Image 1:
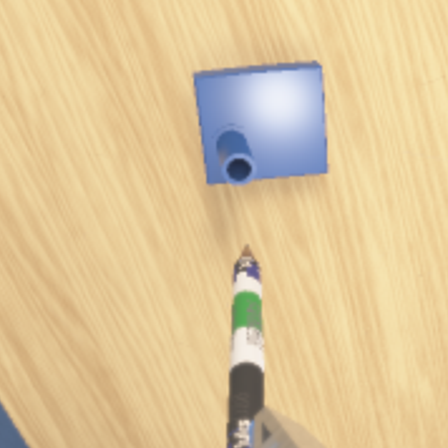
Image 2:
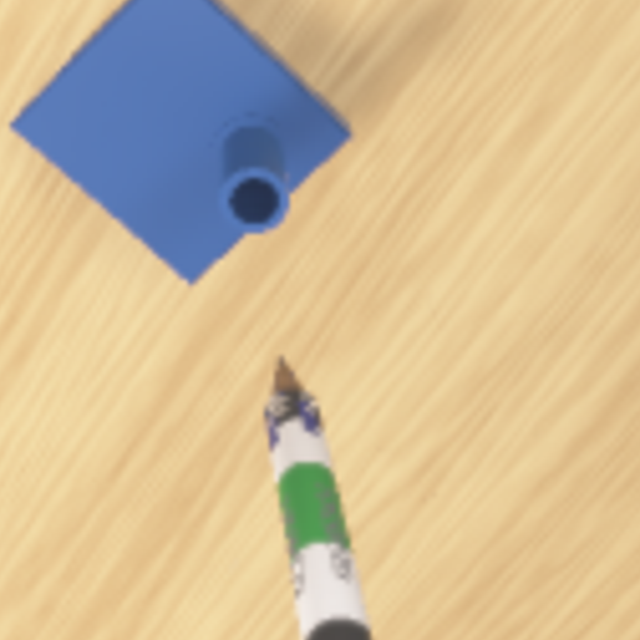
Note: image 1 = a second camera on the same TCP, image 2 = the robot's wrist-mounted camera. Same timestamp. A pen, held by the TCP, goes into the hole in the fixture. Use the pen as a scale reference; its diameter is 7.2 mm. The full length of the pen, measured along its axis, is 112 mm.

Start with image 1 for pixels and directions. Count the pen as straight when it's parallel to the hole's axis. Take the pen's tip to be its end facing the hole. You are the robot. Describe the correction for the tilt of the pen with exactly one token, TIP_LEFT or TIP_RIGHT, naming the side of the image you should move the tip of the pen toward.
TIP_LEFT
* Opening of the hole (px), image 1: (239, 169)
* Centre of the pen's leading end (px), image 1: (246, 244)
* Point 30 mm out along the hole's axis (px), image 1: (247, 197)
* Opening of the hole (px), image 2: (254, 201)
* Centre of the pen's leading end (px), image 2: (280, 358)
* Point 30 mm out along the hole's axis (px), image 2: (257, 253)
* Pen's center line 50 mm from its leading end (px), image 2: (322, 562)
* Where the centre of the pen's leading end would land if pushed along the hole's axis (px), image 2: (268, 215)
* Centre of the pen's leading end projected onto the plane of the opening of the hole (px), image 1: (228, 170)
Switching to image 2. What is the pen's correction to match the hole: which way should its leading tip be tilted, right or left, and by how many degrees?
Right, 3 degrees
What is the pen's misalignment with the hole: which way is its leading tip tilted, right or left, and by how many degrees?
Left, 3 degrees
